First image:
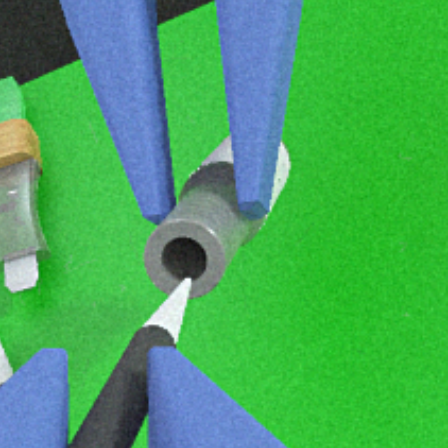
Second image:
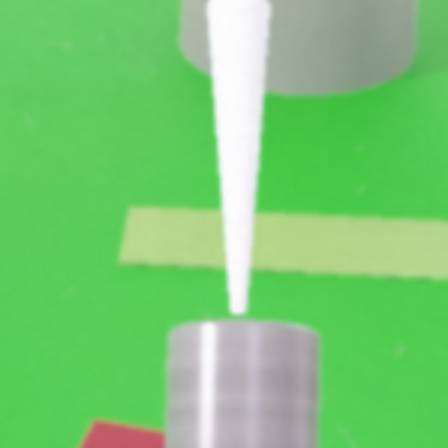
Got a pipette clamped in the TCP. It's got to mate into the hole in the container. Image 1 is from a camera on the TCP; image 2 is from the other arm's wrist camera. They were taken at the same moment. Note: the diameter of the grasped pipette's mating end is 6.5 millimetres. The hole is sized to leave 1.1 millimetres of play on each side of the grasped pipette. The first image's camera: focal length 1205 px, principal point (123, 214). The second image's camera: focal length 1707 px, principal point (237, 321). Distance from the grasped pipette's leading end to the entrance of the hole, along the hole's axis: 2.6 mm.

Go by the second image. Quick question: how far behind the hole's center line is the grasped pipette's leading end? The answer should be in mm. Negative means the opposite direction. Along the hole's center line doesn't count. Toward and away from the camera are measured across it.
3
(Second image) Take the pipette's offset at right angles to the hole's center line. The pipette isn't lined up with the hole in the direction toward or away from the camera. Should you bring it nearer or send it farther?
Nearer
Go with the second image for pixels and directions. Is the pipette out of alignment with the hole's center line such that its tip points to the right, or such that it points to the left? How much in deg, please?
1 degree right
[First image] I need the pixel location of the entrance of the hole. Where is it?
(183, 259)
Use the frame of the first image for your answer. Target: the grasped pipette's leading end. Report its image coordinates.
(187, 281)
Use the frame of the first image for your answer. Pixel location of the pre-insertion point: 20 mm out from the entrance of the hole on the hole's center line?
(162, 289)
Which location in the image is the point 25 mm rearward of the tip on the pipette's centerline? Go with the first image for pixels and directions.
(164, 326)
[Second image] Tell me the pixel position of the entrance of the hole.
(244, 332)
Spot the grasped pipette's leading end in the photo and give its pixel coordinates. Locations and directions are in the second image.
(238, 313)
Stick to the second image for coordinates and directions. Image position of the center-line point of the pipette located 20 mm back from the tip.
(238, 126)
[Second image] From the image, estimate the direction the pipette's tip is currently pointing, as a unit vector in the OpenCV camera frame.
[0.00, 0.98, -0.20]
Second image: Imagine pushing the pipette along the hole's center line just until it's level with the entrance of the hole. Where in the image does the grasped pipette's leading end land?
(238, 338)
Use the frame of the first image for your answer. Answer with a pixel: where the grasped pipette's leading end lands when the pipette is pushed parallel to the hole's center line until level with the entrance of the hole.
(190, 277)
